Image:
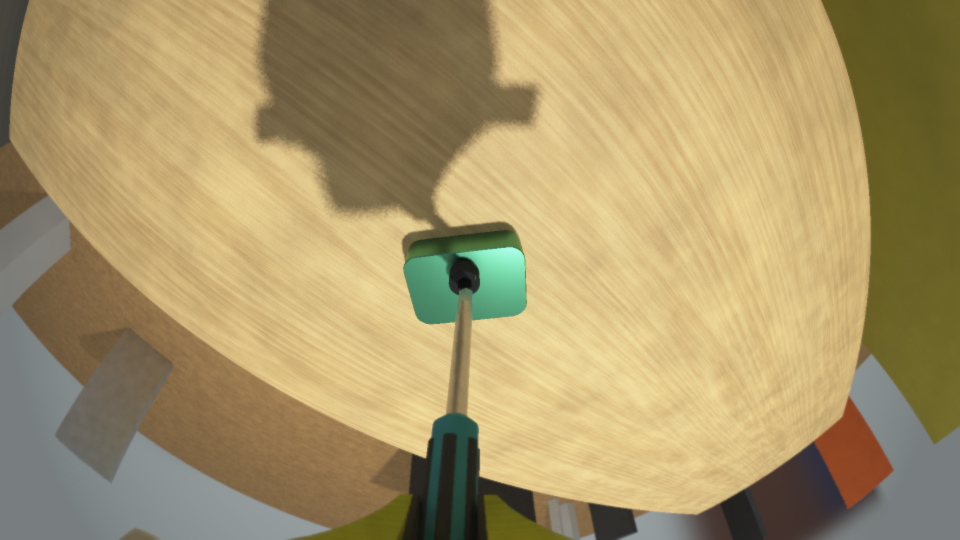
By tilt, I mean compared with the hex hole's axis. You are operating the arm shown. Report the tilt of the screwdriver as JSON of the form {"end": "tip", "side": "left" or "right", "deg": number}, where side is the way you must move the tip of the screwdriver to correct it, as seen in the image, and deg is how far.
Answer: {"end": "tip", "side": "left", "deg": 3.0}

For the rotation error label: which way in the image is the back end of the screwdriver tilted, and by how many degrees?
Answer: Left, 3.0°

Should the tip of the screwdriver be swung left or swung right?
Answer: It should be swung left.

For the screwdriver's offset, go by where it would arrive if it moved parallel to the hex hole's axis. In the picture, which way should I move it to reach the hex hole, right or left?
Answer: left

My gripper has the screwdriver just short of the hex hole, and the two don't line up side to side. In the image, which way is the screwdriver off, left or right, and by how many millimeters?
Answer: Right, 0.8 mm
